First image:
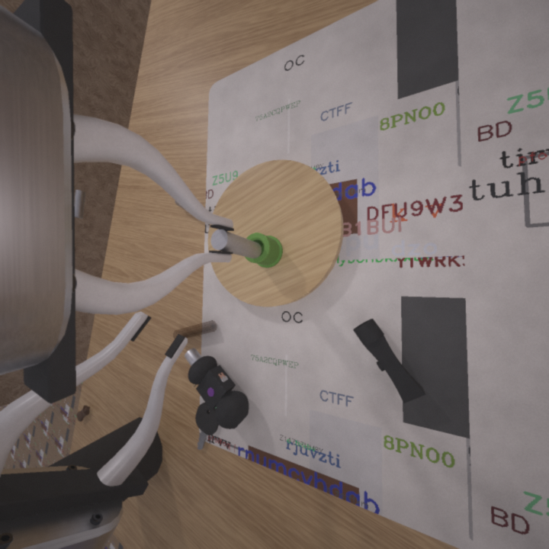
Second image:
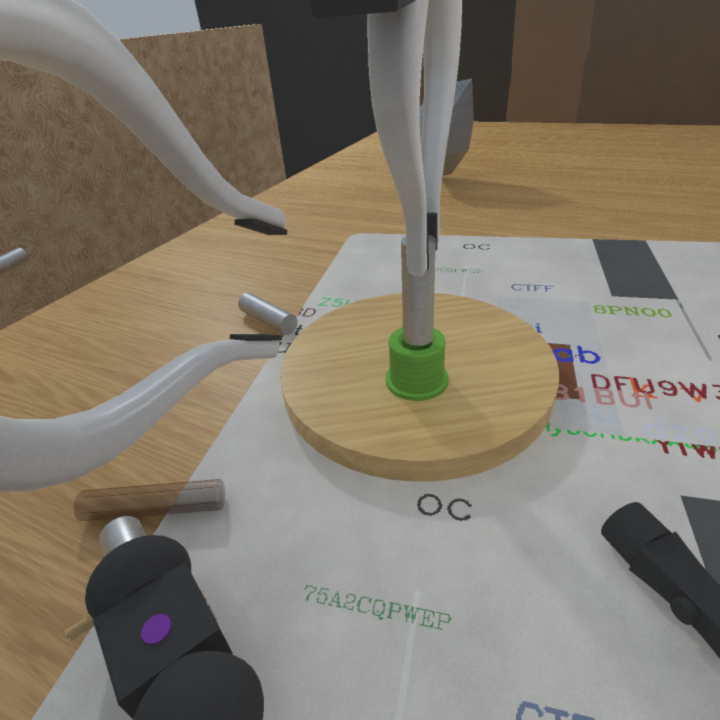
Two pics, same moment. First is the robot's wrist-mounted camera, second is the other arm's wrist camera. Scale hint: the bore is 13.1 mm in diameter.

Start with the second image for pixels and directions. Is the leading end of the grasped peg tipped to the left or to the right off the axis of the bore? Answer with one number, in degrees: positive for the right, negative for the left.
0
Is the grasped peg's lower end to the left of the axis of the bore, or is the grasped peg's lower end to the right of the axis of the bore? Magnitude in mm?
right, 0.5 mm
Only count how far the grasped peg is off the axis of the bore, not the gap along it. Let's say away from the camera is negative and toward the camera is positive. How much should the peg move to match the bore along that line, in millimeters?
-2.8 mm
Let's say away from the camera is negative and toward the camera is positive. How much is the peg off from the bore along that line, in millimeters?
+2.8 mm
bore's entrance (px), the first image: x=255, y=247
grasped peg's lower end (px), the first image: x=254, y=250
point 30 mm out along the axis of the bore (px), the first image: x=232, y=239
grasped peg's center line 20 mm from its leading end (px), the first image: x=239, y=245
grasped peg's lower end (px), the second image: x=418, y=337
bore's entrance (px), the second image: x=416, y=339
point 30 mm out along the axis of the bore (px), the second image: x=416, y=273
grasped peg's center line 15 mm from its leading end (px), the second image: x=418, y=304
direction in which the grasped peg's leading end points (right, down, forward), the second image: [0.07, 0.80, 0.59]
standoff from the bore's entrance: 3.0 mm
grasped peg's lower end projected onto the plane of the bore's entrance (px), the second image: x=418, y=343
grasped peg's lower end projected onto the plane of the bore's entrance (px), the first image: x=256, y=251
